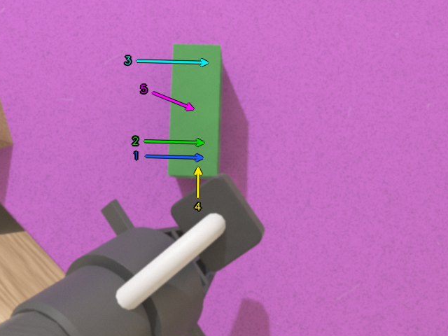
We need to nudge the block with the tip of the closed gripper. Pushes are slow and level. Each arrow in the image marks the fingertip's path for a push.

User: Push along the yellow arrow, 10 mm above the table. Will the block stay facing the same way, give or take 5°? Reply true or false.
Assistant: true
